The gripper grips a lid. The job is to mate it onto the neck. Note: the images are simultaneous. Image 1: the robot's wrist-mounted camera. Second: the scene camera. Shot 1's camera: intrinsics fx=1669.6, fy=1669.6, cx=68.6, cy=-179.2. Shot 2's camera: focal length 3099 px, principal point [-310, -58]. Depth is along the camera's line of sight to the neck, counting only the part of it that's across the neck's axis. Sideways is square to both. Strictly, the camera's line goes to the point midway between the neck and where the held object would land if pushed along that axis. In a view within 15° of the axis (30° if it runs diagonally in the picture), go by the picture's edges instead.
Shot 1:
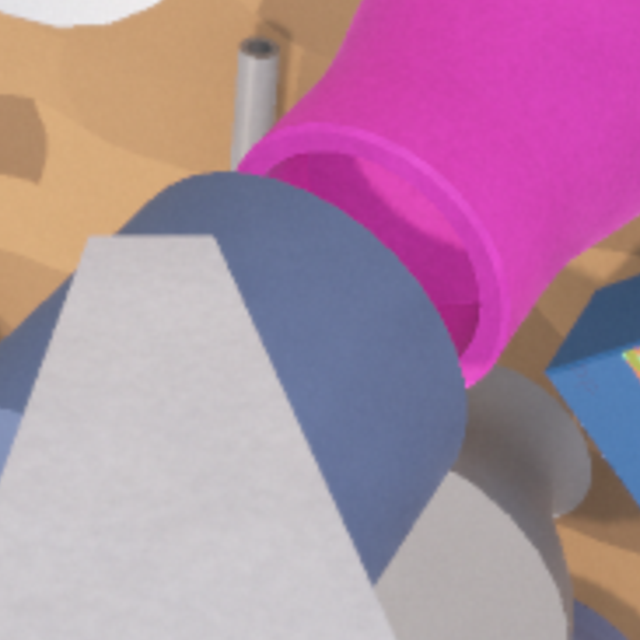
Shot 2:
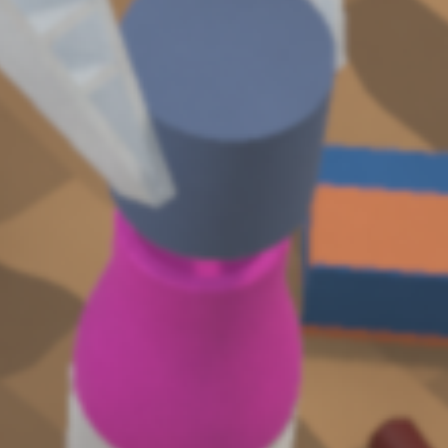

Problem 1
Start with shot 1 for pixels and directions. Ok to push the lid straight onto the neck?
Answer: Yes. It's lined up and straight, so guide it straight on.
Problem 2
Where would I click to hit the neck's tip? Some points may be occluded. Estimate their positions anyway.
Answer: [358, 265]
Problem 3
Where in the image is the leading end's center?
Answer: [286, 340]
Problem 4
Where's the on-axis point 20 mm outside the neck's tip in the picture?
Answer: [222, 427]
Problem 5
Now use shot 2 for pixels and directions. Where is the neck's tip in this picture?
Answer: [203, 215]
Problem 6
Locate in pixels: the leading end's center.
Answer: [211, 175]
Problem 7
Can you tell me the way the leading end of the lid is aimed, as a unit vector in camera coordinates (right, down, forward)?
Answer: [0.06, 0.63, 0.77]
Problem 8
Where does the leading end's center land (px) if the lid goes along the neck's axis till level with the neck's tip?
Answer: [206, 218]
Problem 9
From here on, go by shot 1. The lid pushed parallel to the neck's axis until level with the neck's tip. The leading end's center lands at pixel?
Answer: [352, 263]
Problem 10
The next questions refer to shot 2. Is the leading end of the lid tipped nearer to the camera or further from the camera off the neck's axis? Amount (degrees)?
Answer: 0 degrees
